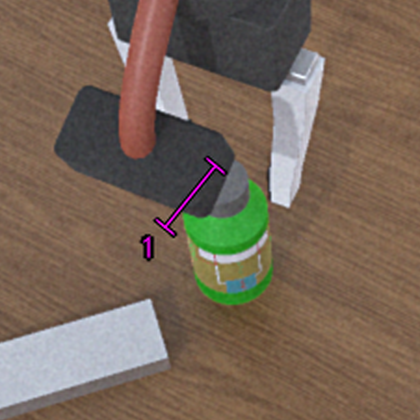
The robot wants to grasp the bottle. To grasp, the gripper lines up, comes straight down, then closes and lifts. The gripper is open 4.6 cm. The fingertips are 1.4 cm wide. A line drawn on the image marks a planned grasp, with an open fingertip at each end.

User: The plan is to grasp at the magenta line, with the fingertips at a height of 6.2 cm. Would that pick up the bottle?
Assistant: No.
